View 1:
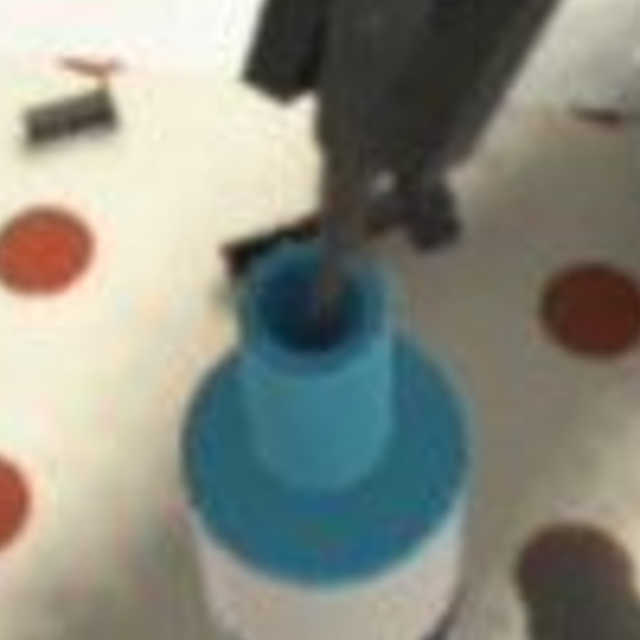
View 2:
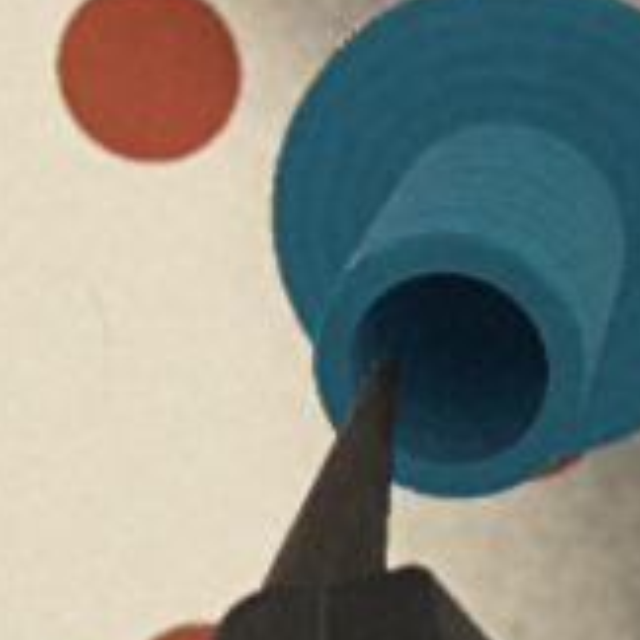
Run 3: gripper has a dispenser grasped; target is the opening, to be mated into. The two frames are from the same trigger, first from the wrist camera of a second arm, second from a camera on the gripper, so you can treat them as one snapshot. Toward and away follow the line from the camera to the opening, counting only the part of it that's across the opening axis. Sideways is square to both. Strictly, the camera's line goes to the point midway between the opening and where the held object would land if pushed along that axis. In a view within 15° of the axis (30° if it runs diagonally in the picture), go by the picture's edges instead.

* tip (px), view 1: [318, 319]
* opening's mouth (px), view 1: [311, 305]
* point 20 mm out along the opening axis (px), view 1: [303, 199]
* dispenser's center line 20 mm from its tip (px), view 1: [346, 191]
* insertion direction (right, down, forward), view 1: [0.02, 0.56, 0.83]
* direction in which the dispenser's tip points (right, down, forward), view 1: [-0.14, 0.65, 0.75]
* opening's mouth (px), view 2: [448, 369]
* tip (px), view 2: [387, 364]
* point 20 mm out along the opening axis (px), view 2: [393, 494]
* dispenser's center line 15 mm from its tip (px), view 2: [346, 511]
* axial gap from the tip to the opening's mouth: 3 mm
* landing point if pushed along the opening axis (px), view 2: [394, 349]
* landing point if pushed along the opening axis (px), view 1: [319, 332]
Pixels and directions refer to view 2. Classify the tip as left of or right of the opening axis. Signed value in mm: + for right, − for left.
-3
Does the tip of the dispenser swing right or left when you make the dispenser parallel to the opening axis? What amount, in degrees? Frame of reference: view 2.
6° right
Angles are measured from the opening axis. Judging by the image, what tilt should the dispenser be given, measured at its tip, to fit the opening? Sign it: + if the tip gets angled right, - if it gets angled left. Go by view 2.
6°
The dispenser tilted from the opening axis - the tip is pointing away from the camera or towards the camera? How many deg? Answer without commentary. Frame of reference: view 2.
10° towards
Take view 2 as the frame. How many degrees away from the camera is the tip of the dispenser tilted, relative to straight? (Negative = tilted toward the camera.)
-10°
